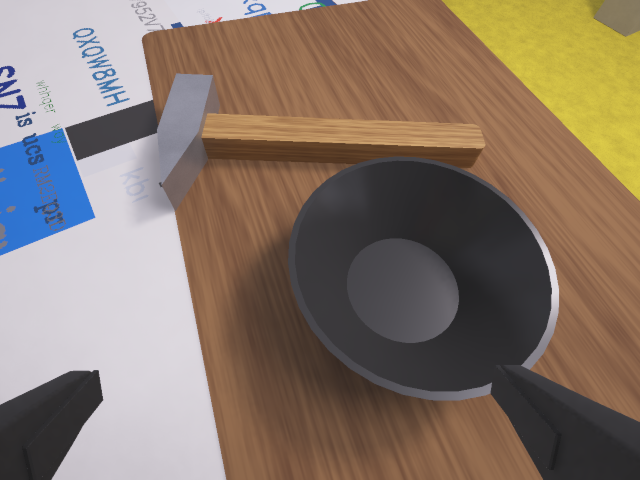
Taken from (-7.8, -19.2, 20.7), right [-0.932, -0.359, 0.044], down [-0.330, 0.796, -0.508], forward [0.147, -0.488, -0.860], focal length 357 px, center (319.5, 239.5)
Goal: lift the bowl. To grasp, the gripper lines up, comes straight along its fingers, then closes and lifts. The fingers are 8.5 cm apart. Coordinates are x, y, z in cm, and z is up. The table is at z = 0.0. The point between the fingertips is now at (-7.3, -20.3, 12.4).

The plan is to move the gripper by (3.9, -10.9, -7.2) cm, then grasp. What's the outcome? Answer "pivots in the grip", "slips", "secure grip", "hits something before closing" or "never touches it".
never touches it
